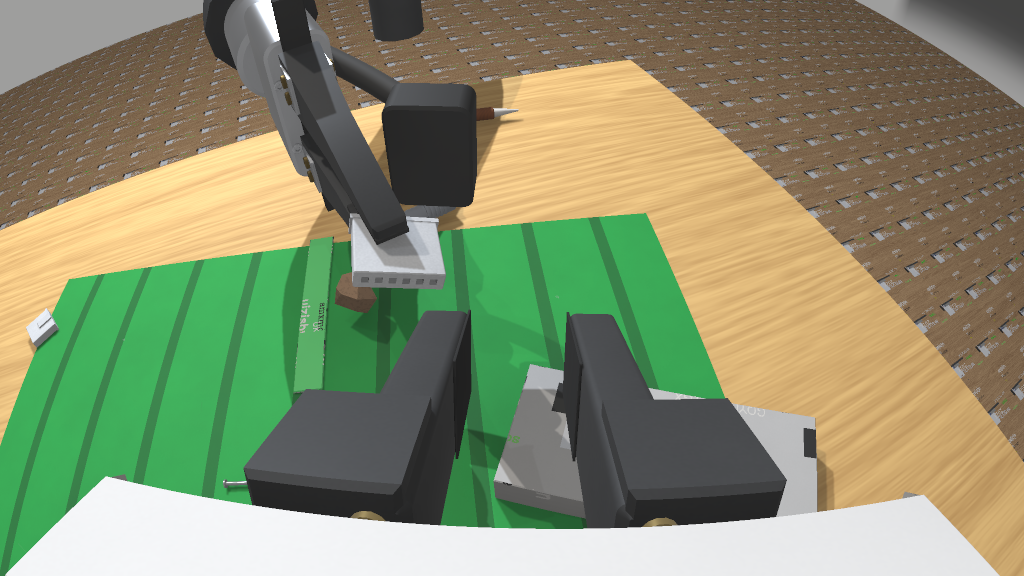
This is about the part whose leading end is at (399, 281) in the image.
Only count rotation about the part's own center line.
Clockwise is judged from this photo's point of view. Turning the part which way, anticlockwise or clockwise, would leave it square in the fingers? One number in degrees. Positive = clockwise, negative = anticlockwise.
-16.5
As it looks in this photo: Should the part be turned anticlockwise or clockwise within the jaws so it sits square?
anticlockwise
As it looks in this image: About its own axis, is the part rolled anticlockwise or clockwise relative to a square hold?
clockwise
